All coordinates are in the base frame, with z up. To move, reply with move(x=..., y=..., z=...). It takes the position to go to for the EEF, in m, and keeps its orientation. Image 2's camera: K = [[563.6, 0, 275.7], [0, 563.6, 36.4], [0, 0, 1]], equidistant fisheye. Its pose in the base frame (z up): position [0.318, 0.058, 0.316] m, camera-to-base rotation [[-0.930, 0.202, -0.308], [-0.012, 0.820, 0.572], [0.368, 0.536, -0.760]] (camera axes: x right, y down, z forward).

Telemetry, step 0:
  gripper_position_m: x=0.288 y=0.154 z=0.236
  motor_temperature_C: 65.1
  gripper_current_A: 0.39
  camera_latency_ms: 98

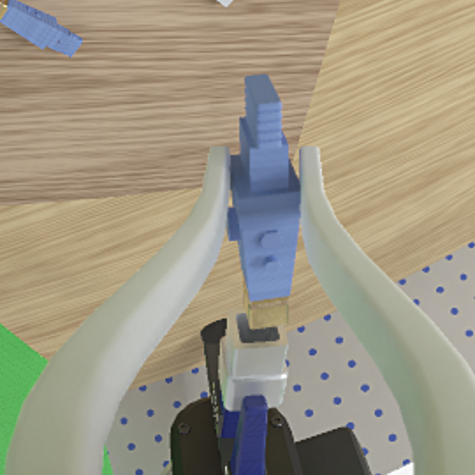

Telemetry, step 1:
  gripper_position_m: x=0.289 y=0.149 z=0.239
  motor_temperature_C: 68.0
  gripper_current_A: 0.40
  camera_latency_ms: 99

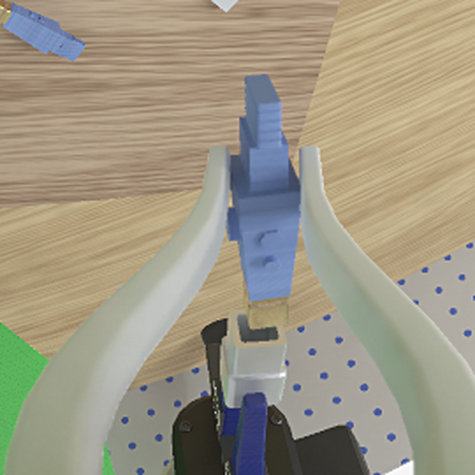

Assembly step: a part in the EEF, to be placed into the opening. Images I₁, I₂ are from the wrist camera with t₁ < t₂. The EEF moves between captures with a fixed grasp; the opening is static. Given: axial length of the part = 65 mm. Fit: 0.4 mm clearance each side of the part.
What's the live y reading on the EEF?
0.149 m

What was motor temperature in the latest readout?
68.0 C

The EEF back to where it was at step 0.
move(x=0.288, y=0.154, z=0.236)
